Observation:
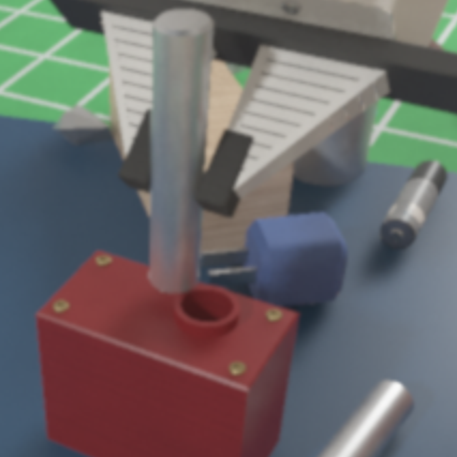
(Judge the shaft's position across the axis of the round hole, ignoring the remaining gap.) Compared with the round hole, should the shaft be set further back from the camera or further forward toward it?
Further forward
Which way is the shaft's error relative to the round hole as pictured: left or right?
Left
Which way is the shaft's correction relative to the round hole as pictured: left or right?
Right
